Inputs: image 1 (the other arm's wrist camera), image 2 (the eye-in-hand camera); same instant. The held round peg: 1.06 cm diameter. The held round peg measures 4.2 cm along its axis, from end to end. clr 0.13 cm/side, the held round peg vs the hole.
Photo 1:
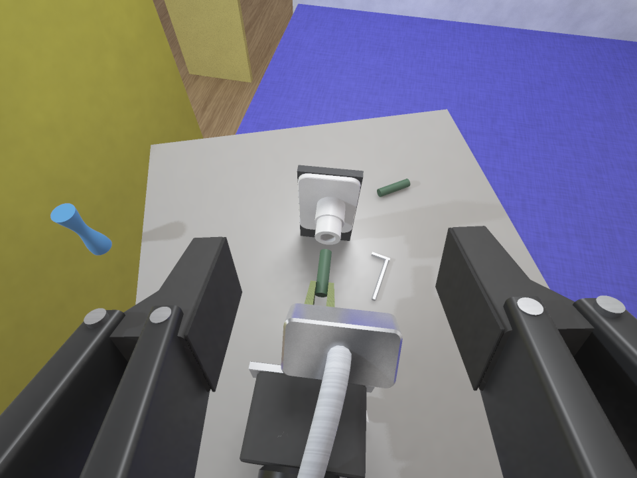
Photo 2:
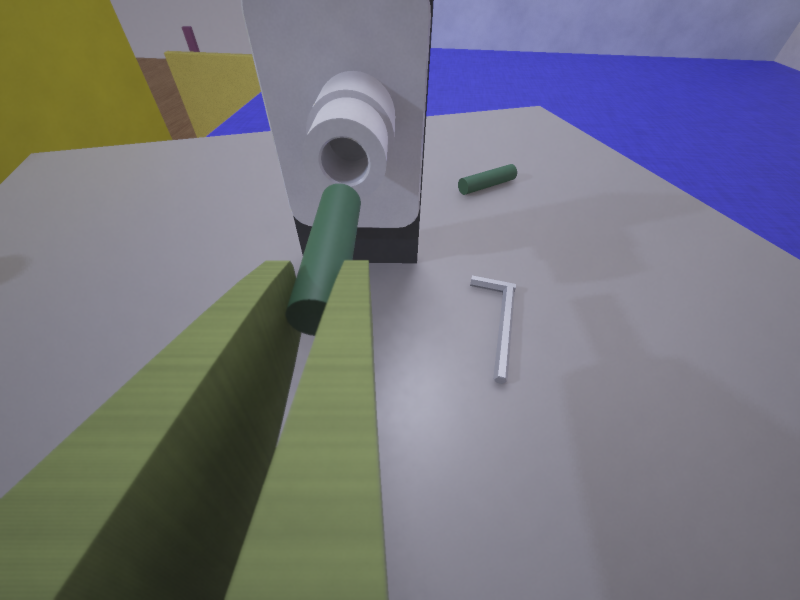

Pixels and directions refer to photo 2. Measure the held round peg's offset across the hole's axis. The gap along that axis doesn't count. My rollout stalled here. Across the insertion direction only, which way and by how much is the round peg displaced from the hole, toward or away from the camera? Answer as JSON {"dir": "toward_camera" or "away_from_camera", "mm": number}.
{"dir": "away_from_camera", "mm": 5}
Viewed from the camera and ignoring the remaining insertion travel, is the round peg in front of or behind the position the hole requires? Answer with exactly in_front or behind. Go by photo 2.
behind
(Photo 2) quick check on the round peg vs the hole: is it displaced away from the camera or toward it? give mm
away from the camera, 5 mm
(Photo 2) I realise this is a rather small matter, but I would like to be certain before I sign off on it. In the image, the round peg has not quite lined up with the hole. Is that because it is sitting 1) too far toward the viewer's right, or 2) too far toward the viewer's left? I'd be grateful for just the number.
1
